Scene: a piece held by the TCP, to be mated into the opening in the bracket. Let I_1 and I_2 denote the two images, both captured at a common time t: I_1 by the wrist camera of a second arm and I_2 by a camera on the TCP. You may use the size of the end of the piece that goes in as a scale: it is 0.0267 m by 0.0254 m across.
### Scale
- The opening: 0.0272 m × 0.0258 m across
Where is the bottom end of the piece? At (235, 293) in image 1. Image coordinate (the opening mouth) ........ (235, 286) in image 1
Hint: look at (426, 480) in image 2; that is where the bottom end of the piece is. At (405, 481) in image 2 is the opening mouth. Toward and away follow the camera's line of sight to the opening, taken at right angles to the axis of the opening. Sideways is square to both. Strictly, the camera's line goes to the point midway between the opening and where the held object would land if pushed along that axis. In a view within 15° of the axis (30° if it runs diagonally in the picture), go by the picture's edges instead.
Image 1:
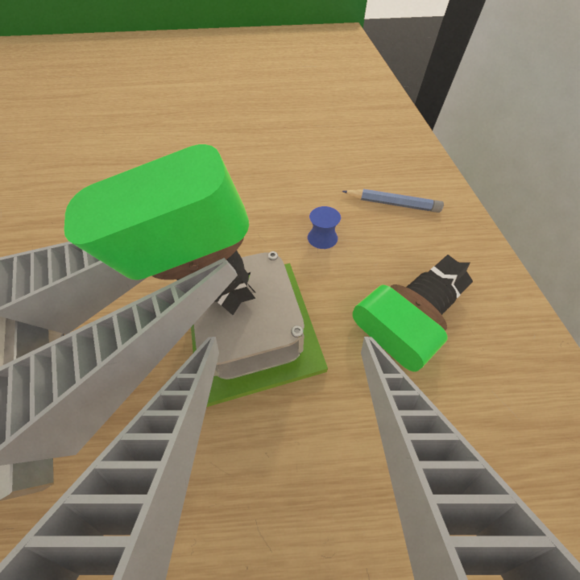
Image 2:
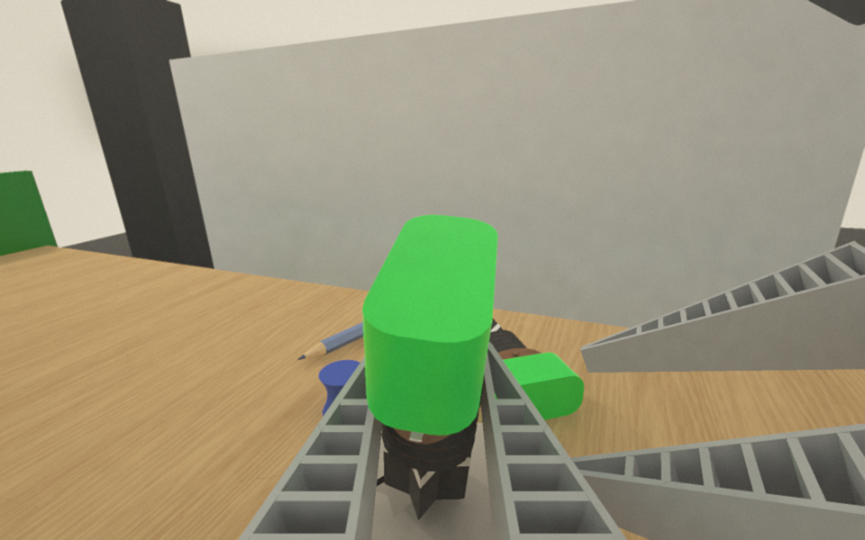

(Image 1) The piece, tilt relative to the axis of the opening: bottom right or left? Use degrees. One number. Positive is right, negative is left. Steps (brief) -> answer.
Bottom at (235, 293)
50 mm back along its center line: (195, 249)
If it were straight, that would be at (214, 233)
The difference has a component of 23.2 px left
At about 2.33 px/mm, that's 23.2 / 2.33 = 10.0 mm
Its rear end leans asin(10.0 / 50) = 12° that way, so its bottom points right
Answer: 12

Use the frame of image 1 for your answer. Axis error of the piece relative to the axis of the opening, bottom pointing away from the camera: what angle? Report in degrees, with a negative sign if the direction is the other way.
6

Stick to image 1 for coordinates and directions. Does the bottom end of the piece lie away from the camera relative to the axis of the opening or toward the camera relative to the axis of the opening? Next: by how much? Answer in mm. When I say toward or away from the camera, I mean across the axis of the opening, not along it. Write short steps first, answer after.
Image 1: bottom at (235, 293), opening at (235, 286)
Image 2: bottom at (426, 480), opening at (405, 481)
Let g be the gap along the axis, d the offset away from image 1's camera, and s the offset to the right in image 1
s ≈ -1.6 mm
In image 1 it looks -4.3 mm out along the axis: 0.59 g + 0.81 d + 0.01 s = -4.3
In image 2 it looks 6.9 mm across the axis (right is positive): -0.98 d + 0.2 s = 6.9
Solving: g = 2.9 mm, d = -7.4 mm
Answer: Toward, 7.4 mm
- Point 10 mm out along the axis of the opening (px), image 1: (232, 276)
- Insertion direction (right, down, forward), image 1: [0.01, 0.55, 0.84]
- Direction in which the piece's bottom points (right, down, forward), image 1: [0.16, 0.40, 0.90]
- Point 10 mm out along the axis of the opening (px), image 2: (404, 458)
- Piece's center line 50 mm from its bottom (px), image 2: (433, 372)
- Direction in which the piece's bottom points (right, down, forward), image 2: [-0.05, 0.85, 0.52]
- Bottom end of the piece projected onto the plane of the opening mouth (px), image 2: (426, 486)
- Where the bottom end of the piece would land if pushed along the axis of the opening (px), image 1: (236, 296)

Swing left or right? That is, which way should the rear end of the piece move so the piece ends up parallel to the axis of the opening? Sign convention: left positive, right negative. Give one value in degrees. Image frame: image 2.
3

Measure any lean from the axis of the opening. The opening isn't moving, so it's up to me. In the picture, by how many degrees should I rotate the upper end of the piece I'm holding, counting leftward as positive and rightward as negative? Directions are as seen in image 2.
3°
